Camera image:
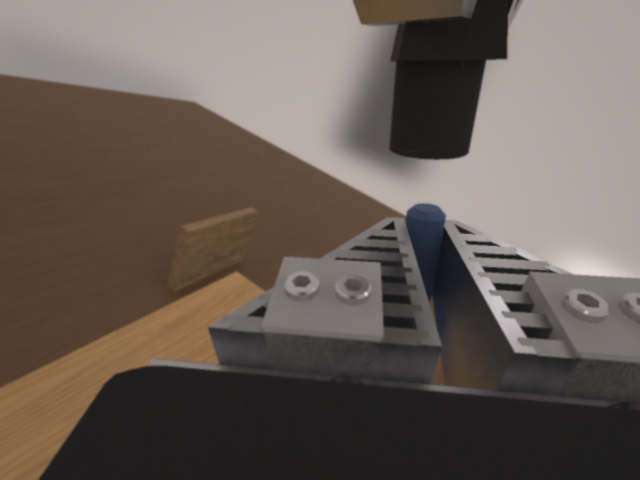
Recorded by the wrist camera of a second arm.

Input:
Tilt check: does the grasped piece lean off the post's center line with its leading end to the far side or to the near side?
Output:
far side

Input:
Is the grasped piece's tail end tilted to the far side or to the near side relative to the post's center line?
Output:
near side

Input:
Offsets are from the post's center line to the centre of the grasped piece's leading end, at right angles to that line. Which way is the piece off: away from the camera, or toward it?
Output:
toward

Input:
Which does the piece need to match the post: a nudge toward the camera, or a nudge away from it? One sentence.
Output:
It needs a nudge away from the camera.

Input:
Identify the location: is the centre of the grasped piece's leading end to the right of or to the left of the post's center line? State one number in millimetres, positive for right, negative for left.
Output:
-1.7

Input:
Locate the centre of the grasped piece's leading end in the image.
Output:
(427, 150)

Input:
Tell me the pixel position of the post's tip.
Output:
(427, 207)

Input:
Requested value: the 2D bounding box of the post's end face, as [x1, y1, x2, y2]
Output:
[413, 203, 440, 212]

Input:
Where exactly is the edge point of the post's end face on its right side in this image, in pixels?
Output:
(440, 209)

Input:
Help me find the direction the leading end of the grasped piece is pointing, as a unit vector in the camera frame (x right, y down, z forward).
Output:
[0.01, 0.89, 0.47]

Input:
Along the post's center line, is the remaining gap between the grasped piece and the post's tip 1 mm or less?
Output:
no

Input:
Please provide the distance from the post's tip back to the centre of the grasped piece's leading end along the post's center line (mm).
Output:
13.8 mm

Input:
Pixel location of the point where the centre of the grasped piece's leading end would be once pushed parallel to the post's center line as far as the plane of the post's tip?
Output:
(419, 209)

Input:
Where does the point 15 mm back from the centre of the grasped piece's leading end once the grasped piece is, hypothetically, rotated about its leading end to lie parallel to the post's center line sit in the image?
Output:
(438, 75)

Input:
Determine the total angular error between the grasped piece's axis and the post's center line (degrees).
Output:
2°
